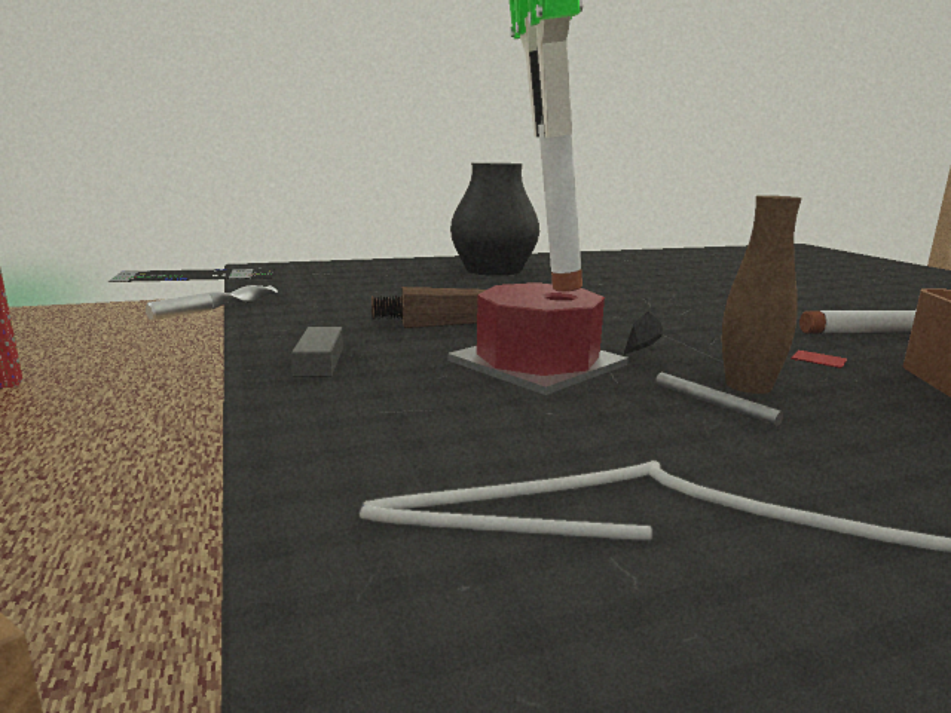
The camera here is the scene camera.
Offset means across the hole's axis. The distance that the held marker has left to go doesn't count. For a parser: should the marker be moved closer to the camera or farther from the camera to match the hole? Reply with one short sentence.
It should be moved farther from the camera.
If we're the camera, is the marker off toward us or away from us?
toward us
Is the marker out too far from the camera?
No
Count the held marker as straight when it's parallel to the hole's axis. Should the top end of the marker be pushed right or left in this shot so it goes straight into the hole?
Right.
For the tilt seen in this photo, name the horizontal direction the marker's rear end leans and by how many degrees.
Left, 8.1°
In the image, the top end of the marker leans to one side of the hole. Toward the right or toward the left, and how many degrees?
Toward the left, 8.1°
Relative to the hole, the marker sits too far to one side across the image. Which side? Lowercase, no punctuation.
right
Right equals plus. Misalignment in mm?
3.9 mm
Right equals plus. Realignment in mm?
-3.9 mm
